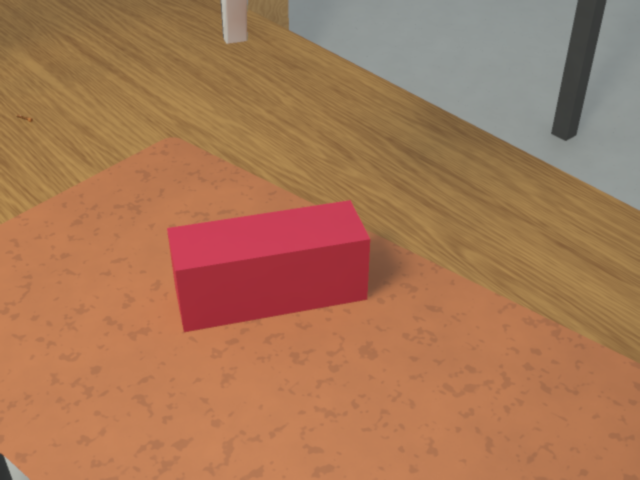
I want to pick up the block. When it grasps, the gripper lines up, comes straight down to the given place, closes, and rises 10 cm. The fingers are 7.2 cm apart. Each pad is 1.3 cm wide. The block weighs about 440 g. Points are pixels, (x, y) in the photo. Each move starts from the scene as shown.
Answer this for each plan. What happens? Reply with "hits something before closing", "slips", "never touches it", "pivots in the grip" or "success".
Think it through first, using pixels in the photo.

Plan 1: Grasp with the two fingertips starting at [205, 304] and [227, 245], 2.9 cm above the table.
Way in: clear.
The fingers overlap it by 3.3 cm from their tips.
Width at the pads: 6.2 cm
Once gripped, the pads press on it about 20° from head-on.
Weight: about 440 g
Center of mass: [269, 264], 4.3 cm horizontally from the middle of where it's gripped
That's more twist than the pads can resist.
Answer: pivots in the grip

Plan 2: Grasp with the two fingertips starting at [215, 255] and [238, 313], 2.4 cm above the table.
Way in: clear.
The fingers overlap it by 3.8 cm from their tips.
Width at the pads: 5.3 cm
Once gripped, the pads press on it head-on.
Weight: about 440 g
Center of mass: [269, 264], 3.6 cm horizontally from the middle of where it's gripped
The pads can hold that.
Answer: success

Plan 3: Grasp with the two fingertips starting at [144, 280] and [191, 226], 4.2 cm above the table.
Way in: clear.
The fingers overlap it by 2.0 cm from their tips.
They meet a corner or a slope.
That's too steep for friction to hold.
Answer: slips

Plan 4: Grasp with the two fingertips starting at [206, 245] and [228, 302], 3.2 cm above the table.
Way in: clear.
The fingers overlap it by 3.0 cm from their tips.
Width at the pads: 5.3 cm
Once gripped, the pads press on it head-on.
Weight: about 440 g
Center of mass: [269, 264], 4.2 cm horizontally from the middle of where it's gripped
The pads can hold that.
Answer: success

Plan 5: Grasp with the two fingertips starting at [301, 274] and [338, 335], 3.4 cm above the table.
Way in: a finger hits the block at [292, 248].
Answer: hits something before closing
